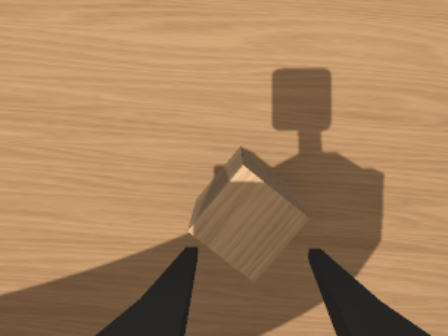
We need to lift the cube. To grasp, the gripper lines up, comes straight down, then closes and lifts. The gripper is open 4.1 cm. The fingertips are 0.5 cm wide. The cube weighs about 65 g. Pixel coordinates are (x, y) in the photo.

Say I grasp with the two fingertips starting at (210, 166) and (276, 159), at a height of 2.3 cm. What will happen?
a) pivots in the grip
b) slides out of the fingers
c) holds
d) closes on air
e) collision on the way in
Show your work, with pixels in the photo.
Way in: clear.
The fingers overlap it by 2.5 cm from their tips.
They meet a corner or a slope.
That's too steep for friction to hold.
Answer: b
